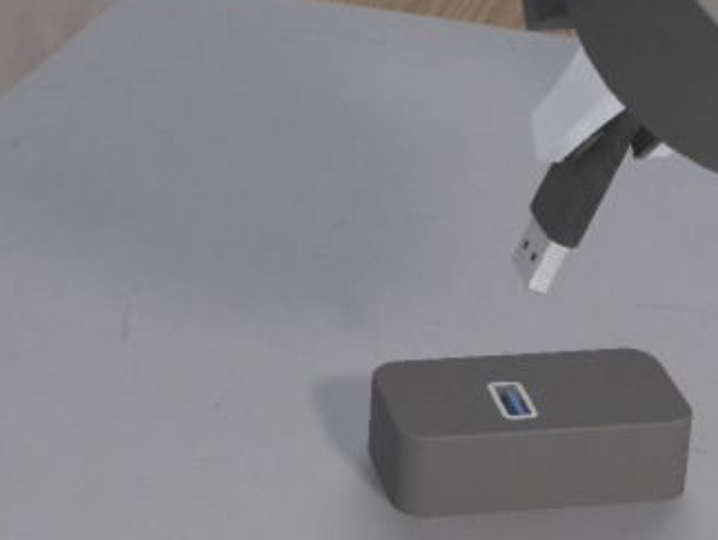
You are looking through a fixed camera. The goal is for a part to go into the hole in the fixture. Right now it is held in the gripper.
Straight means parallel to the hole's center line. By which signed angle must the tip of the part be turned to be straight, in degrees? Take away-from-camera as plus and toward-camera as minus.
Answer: +5°
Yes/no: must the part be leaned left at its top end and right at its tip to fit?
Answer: yes
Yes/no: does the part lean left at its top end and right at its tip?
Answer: no
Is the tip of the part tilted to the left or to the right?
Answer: The tip is tilted to the left.
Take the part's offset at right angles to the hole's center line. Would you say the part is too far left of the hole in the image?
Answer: No
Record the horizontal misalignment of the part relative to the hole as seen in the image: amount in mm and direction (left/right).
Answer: 1.1 mm right
